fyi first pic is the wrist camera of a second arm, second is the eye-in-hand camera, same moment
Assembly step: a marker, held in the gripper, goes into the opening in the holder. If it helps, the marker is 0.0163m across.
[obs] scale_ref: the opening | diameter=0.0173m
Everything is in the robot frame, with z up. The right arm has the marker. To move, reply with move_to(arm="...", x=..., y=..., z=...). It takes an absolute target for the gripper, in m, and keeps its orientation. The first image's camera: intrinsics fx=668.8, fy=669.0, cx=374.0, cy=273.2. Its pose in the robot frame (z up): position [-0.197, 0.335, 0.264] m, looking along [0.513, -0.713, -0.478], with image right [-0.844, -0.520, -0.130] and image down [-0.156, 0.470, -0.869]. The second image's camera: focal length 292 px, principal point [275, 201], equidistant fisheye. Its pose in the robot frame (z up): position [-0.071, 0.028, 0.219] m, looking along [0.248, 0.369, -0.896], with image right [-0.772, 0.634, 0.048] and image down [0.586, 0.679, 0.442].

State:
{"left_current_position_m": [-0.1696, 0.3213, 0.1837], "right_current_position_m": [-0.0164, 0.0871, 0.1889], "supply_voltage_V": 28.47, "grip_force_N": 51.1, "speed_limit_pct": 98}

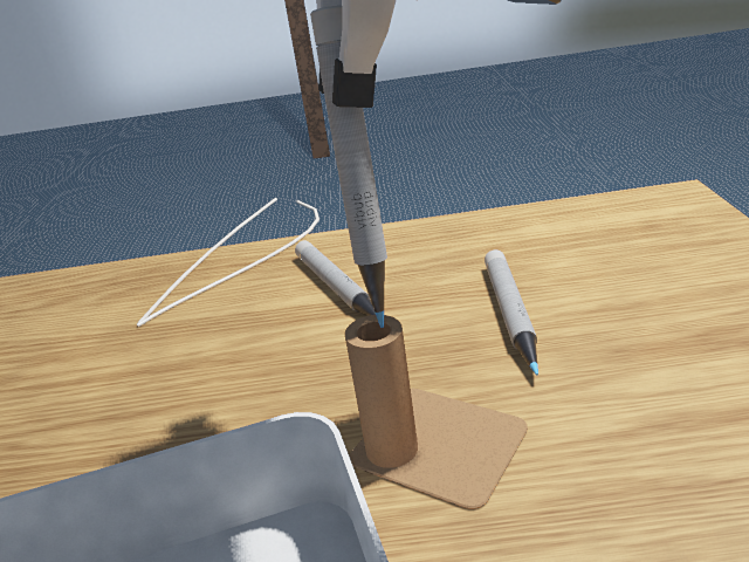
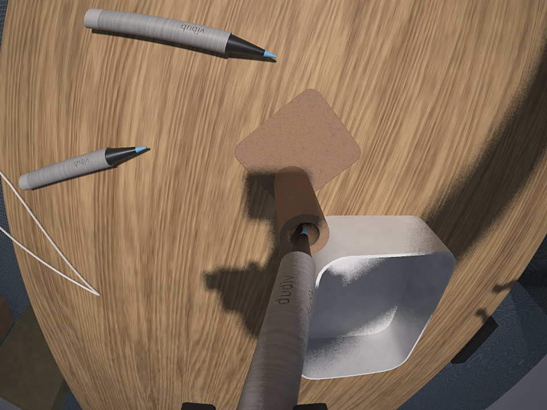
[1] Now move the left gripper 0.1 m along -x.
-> move_to(arm="left", x=-0.2696, y=0.3213, z=0.1837)
